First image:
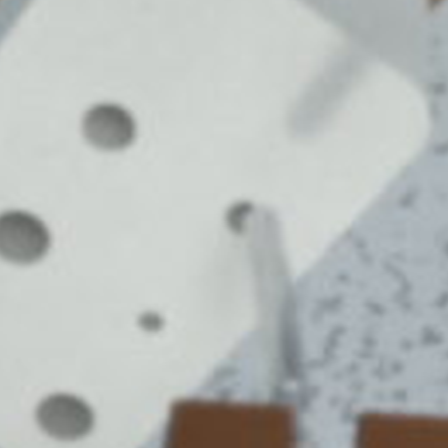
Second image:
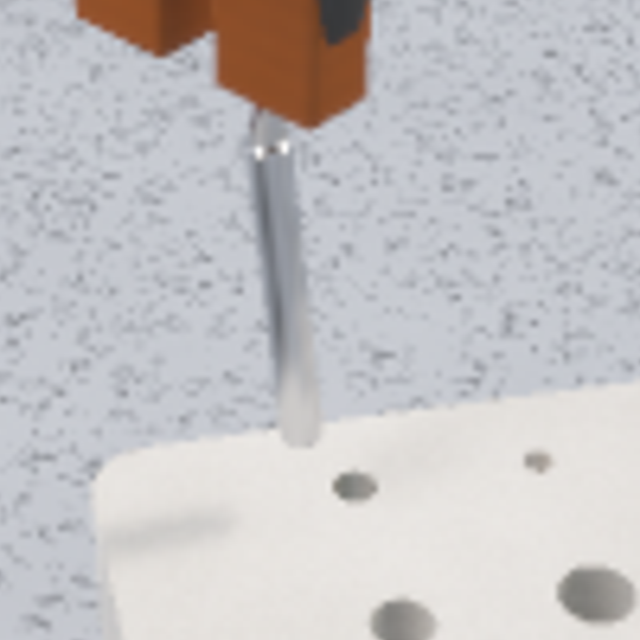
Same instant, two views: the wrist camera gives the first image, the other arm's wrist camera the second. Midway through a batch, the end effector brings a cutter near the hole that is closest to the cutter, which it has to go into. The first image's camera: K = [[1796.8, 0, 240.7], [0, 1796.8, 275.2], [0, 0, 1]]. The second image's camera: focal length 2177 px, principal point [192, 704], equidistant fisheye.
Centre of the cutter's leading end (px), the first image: [262, 219]
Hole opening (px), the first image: [243, 218]
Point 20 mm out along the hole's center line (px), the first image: [227, 327]
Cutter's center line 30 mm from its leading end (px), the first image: [290, 405]
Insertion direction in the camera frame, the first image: [0.08, -0.55, 0.83]
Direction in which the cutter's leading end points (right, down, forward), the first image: [-0.07, -0.57, 0.82]
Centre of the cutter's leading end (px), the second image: [302, 438]
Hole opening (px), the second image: [354, 487]
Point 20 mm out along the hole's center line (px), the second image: [361, 313]
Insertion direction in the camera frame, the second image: [0.02, 0.66, 0.75]
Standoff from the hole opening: 7 mm
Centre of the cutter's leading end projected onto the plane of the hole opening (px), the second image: [301, 500]
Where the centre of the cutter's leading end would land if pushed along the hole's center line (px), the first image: [266, 181]

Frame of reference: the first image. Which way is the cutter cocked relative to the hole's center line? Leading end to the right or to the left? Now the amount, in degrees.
Left, 9°

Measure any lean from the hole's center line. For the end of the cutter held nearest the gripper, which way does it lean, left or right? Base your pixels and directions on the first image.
right

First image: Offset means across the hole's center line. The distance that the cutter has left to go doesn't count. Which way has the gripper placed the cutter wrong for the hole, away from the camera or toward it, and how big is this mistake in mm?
Toward the camera, 5 mm.

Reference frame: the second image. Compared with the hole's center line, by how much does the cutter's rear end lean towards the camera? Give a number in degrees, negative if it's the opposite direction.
-6

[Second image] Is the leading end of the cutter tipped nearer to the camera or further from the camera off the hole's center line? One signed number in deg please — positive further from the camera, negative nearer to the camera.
-6
